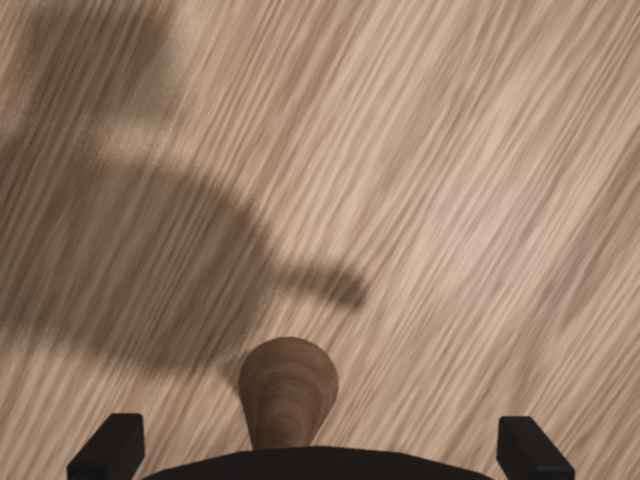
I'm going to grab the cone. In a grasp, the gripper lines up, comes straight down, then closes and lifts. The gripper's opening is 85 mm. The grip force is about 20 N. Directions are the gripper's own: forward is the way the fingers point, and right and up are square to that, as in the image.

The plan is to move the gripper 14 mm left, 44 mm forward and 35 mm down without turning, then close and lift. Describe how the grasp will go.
It's held firmly, and lifts cleanly.

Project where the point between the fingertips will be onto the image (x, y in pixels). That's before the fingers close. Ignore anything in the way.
[278, 459]
